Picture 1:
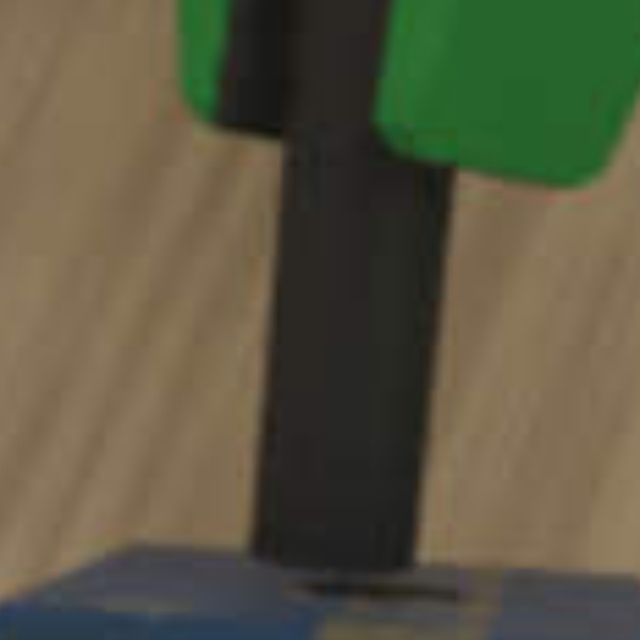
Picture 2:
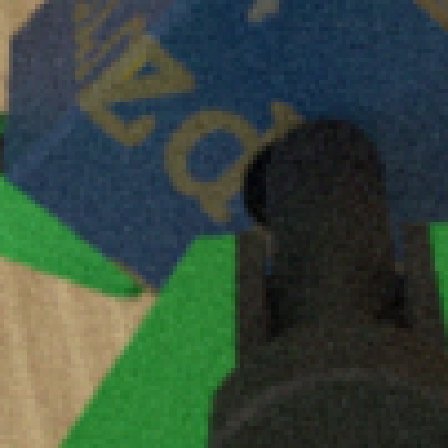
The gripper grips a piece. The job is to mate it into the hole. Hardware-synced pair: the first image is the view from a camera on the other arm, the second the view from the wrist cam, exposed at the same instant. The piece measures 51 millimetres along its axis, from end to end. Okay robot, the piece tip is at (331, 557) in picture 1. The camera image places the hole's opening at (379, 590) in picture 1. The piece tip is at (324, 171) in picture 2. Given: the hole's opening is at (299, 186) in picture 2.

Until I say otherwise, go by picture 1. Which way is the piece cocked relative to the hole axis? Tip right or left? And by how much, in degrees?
left, 2°

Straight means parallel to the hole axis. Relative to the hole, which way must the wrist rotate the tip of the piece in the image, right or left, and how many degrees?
Right, 2 degrees

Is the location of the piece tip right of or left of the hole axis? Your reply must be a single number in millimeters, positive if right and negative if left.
-2.9

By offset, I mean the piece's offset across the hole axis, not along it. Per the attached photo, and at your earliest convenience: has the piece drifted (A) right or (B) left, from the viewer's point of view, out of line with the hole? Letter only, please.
B

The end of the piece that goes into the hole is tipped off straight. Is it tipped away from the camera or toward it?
away

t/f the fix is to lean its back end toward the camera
false
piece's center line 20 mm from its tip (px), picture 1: (366, 200)
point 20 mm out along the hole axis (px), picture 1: (400, 234)
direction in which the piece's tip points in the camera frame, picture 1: [-0.09, 0.96, 0.28]
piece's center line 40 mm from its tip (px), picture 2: (345, 419)
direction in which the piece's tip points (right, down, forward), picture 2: [-0.01, -0.44, 0.90]
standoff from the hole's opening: 1.8 mm
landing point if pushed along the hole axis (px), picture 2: (322, 162)
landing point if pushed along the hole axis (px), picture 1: (330, 587)

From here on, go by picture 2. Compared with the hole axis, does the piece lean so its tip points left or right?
right

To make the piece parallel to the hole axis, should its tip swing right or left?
left
